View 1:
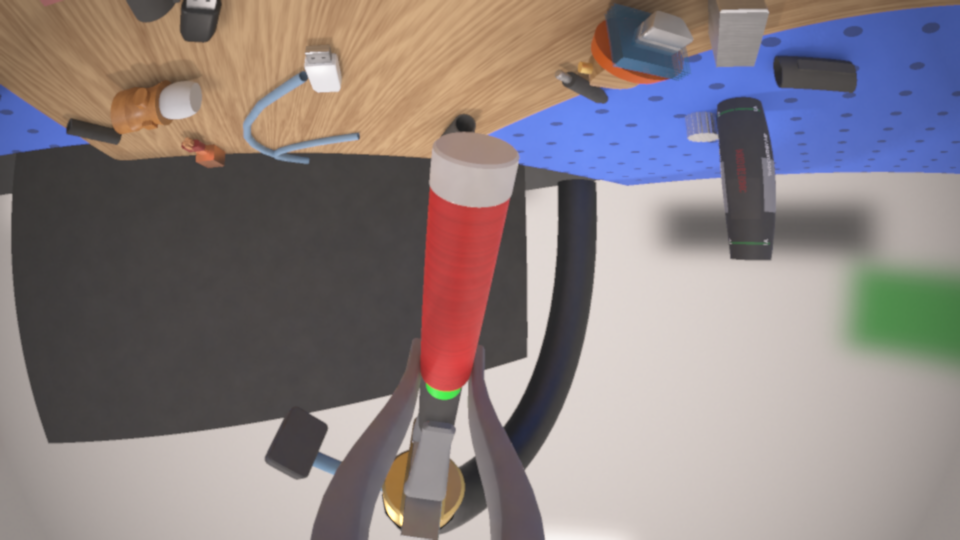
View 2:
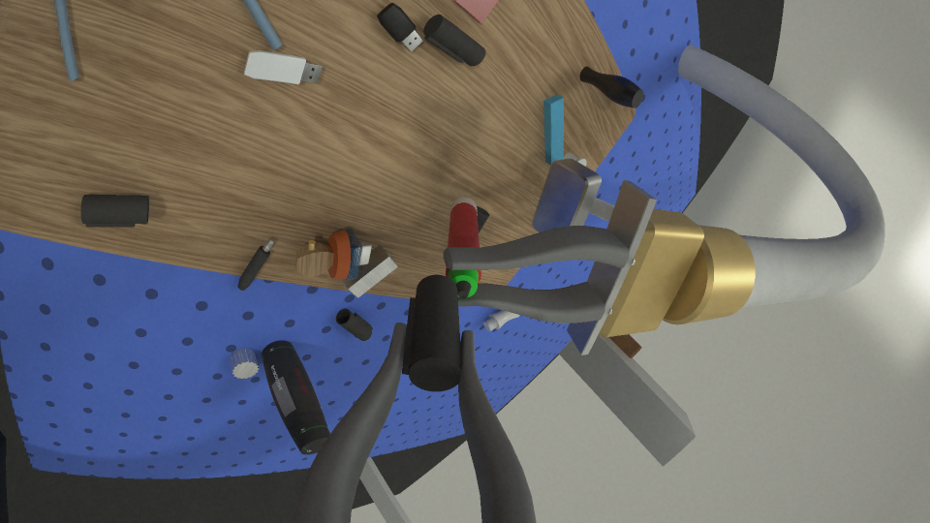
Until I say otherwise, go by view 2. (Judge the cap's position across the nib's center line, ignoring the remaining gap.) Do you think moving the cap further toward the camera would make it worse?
Yes

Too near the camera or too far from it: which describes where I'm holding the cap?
Too near the camera.

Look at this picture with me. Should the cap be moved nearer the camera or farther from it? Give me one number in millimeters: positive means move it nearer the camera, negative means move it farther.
-1.7 mm

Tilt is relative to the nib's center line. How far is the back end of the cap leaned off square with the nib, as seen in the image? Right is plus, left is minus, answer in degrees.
3°

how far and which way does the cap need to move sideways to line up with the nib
11.7 mm right
